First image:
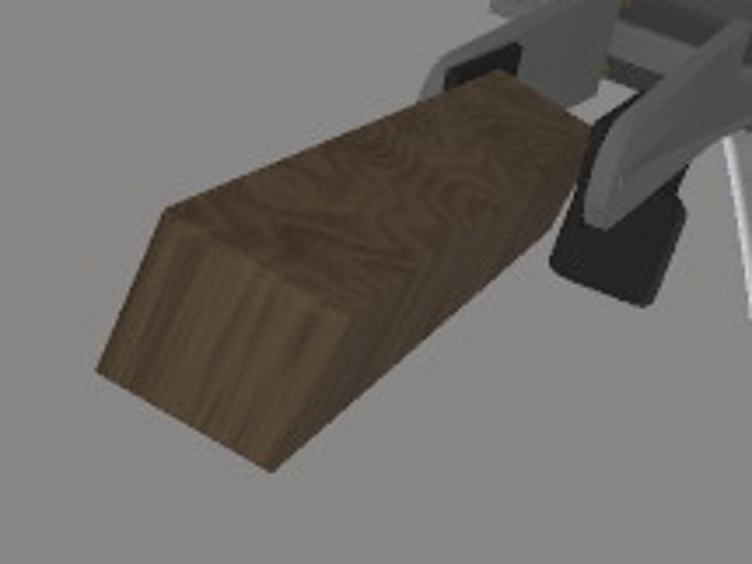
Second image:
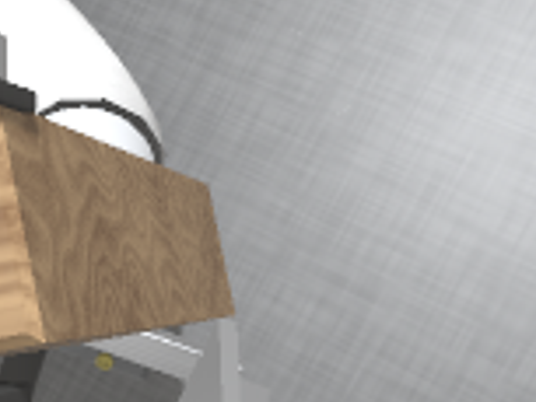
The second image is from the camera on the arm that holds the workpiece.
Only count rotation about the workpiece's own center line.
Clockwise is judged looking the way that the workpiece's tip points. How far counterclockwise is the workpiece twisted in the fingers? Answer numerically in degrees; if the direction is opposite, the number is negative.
12.8
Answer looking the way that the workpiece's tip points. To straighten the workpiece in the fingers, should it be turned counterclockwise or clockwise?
clockwise
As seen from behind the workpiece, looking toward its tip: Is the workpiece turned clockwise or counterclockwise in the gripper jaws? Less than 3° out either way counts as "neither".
counterclockwise
